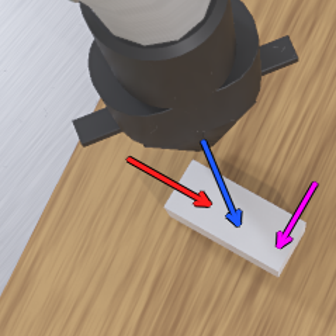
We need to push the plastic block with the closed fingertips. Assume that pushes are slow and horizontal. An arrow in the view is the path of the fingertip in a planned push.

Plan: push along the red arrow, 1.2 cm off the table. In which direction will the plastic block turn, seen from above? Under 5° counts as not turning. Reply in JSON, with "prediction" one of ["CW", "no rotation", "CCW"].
{"prediction": "no rotation"}
